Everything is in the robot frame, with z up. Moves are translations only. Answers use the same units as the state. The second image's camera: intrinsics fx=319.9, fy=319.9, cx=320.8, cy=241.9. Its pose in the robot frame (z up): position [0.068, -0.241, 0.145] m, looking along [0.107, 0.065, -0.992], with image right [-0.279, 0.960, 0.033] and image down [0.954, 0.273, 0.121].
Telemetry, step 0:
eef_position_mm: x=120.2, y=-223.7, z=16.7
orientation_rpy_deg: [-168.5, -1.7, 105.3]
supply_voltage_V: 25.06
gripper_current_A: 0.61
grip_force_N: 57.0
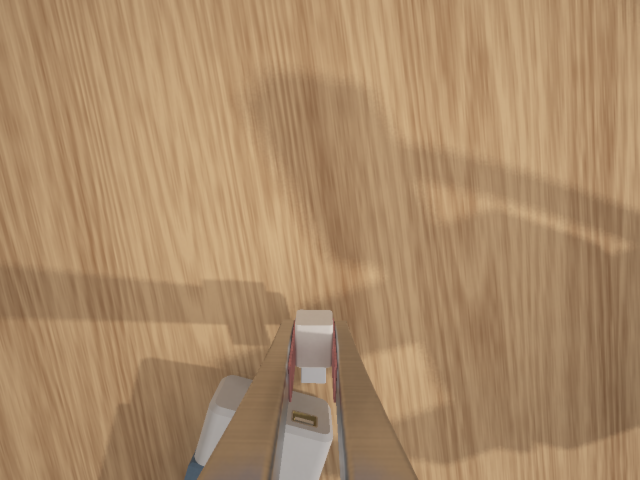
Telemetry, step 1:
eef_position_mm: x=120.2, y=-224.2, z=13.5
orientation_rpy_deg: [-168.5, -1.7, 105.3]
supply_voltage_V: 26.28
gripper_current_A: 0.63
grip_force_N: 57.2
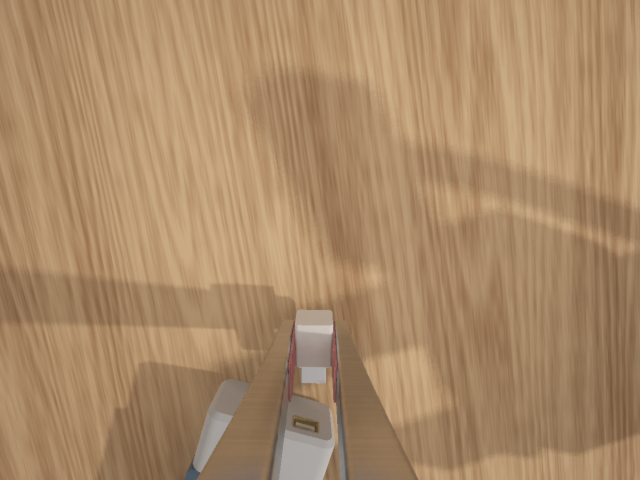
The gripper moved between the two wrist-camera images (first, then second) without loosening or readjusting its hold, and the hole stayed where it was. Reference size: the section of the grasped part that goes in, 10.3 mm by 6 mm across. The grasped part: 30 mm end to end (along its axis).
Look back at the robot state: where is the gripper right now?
x=120.2, y=-224.2, z=13.5

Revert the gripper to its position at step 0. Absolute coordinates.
x=120.2, y=-223.7, z=16.7

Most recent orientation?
[-168.5, -1.7, 105.3]
